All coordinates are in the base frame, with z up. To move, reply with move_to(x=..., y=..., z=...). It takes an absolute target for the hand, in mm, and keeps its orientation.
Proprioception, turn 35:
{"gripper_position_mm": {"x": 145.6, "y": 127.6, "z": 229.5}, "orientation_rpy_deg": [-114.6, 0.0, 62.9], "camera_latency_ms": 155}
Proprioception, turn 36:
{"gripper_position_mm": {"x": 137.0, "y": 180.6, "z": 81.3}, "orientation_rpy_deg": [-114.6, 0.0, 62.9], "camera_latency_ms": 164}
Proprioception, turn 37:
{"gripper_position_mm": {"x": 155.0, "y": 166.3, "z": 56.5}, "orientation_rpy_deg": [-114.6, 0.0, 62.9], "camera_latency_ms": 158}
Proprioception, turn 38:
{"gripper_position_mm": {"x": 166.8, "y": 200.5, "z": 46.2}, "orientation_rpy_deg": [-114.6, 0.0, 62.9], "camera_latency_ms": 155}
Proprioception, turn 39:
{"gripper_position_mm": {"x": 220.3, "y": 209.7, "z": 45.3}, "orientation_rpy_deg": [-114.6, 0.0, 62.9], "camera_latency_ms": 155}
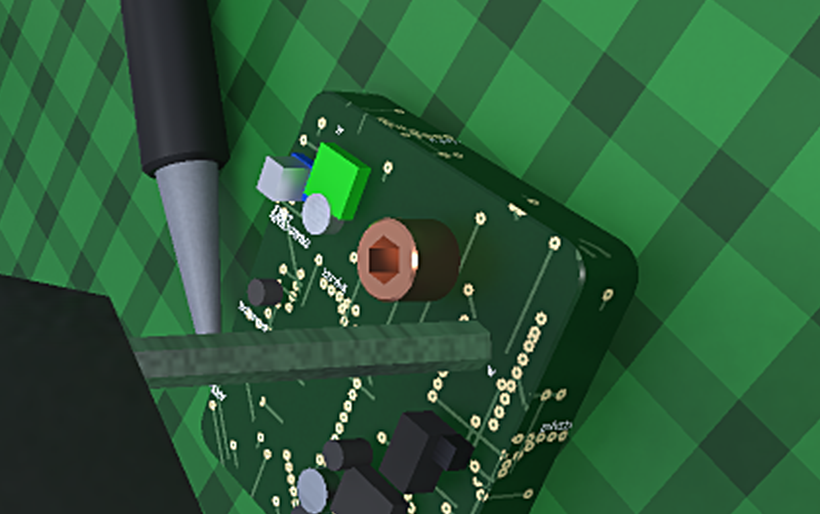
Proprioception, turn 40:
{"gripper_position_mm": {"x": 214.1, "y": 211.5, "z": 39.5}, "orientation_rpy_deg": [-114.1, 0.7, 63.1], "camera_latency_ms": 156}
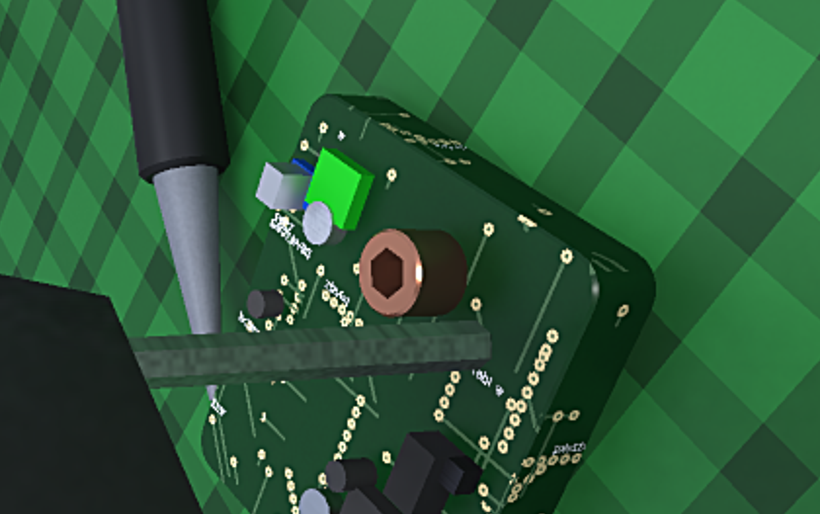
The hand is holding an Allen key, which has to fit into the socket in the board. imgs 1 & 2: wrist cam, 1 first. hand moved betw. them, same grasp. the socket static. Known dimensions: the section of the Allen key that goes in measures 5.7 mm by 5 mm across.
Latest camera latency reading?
156 ms
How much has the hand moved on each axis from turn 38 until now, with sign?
{"x": 47.3, "y": 11.0, "z": -6.7}
